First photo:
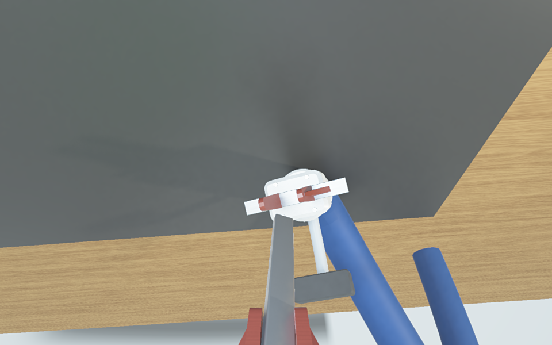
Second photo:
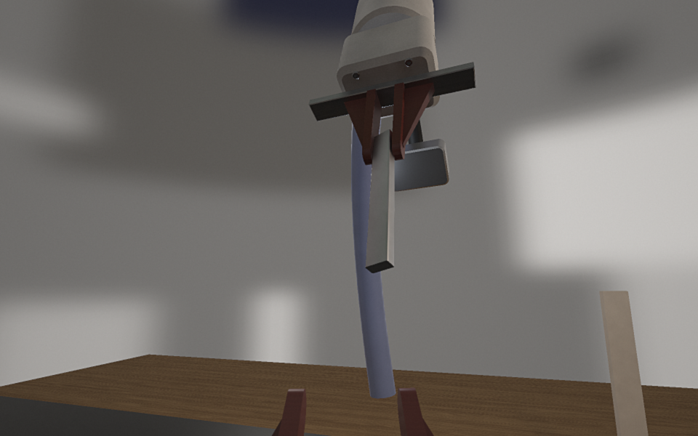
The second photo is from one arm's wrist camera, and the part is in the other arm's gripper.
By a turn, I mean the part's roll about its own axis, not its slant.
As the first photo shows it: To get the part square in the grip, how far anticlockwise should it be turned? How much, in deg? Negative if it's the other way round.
18
